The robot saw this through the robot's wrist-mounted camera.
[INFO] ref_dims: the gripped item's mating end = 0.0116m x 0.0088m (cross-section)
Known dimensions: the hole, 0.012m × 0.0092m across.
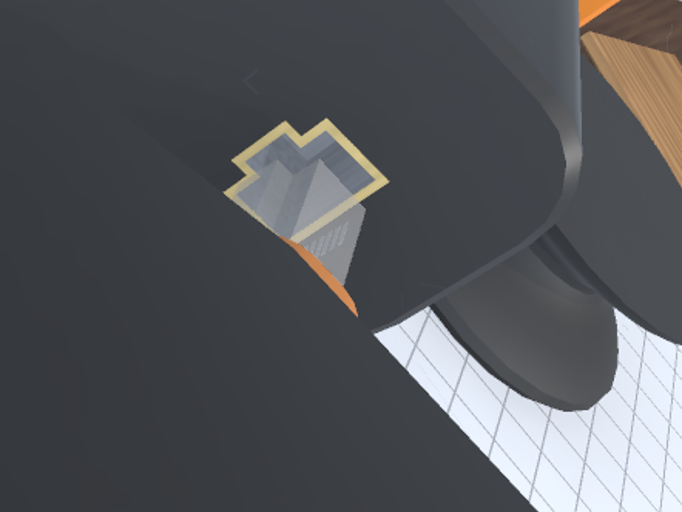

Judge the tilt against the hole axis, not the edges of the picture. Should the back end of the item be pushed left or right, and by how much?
Right, 3°

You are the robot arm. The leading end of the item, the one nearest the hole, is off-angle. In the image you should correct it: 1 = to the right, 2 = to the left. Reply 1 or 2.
2

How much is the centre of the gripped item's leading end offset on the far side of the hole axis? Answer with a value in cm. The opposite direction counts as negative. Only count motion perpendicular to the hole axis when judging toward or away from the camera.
0.0

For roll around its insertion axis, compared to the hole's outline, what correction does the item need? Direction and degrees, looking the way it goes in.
Counterclockwise 2°

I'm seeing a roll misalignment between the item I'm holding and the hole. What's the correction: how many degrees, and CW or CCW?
2° CCW

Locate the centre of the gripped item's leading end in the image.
[296, 211]

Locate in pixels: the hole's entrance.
[304, 187]

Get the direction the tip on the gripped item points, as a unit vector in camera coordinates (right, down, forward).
[0.27, -0.48, 0.84]

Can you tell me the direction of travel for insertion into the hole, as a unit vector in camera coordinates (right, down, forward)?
[0.22, -0.49, 0.85]

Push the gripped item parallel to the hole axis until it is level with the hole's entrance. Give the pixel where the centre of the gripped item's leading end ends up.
[303, 186]
